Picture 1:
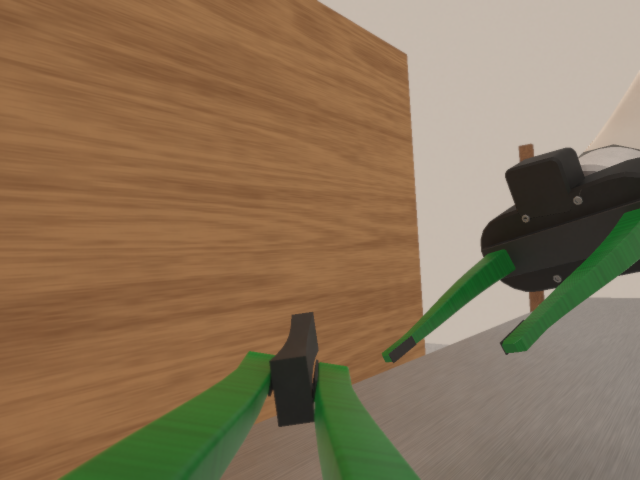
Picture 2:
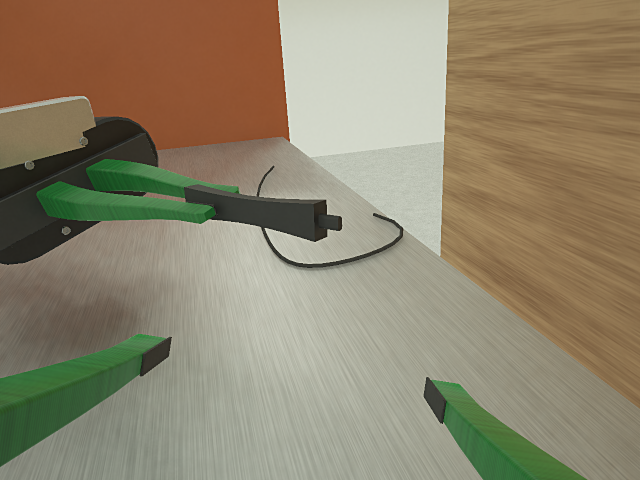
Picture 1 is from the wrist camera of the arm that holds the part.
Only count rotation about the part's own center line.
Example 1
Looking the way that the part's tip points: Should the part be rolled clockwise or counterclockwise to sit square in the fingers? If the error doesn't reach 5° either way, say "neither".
clockwise
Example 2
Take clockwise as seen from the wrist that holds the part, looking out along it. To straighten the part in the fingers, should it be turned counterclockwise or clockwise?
clockwise
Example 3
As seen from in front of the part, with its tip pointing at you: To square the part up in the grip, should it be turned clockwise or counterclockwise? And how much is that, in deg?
counterclockwise, 17°
